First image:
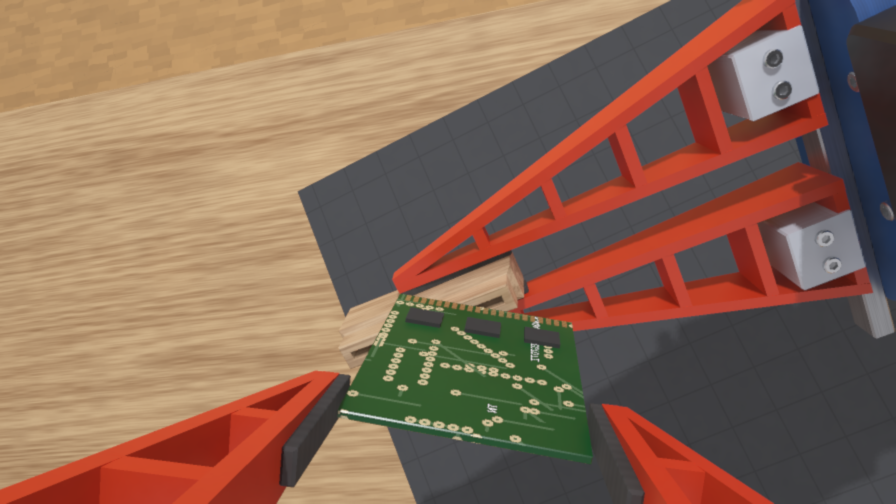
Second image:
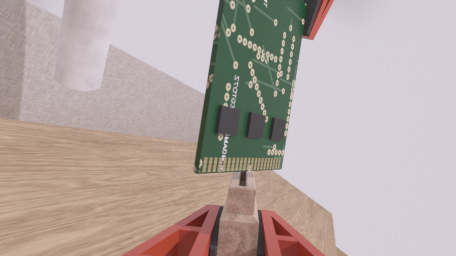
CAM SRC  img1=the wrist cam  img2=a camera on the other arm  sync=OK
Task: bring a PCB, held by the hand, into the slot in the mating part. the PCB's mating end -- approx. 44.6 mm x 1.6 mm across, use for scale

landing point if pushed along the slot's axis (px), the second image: (244,183)
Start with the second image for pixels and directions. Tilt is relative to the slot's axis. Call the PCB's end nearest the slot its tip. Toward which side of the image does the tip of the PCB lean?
Left
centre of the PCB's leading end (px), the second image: (245,170)
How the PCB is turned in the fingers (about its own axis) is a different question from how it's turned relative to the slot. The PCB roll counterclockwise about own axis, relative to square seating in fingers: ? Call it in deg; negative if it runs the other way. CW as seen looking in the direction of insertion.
-3
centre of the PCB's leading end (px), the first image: (484,310)
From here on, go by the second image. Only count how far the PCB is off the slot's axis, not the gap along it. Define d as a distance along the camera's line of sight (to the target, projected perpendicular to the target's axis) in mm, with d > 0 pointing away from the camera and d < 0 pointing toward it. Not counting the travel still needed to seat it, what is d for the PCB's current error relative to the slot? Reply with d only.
-17.8
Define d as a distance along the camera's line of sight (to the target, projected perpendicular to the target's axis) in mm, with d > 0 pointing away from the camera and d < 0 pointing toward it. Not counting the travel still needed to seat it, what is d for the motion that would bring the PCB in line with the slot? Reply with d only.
17.8
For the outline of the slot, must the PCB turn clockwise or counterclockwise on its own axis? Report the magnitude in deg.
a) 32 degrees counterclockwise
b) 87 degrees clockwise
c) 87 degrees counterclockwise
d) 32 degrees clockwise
a
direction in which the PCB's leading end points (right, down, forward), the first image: [0.12, -0.29, 0.95]
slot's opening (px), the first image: (425,329)
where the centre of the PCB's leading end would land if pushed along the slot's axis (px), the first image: (485,304)
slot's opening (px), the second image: (243,174)
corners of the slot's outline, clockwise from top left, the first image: (350,353), (501,296), (504,303), (353,359)
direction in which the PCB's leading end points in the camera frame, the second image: [-0.15, 0.99, 0.01]
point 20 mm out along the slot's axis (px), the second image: (248,116)
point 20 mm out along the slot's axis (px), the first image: (415,367)
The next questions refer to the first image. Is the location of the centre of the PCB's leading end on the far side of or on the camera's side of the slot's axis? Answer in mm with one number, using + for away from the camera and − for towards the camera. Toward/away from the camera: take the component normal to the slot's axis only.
-10.3
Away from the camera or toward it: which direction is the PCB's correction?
Away from the camera.
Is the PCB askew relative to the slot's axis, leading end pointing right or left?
right
